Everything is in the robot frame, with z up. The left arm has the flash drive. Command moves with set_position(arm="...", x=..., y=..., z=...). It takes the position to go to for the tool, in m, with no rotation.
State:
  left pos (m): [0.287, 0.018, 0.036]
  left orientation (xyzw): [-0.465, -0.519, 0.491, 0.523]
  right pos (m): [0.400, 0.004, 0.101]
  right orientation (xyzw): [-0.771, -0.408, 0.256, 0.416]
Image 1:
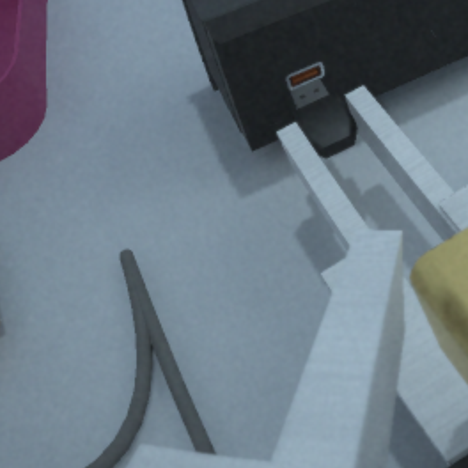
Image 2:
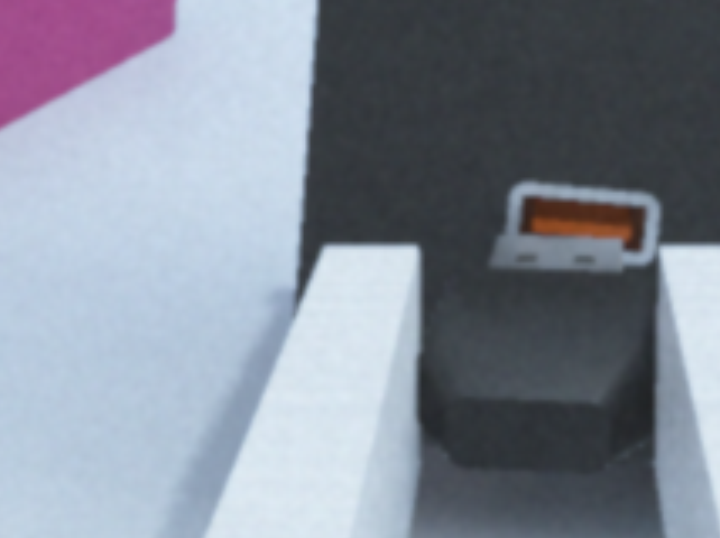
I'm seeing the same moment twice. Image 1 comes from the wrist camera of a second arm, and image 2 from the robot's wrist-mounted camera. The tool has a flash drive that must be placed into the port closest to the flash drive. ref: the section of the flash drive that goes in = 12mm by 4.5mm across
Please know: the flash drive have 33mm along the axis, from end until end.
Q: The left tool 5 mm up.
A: set_position(arm="left", x=0.287, y=0.018, z=0.041)
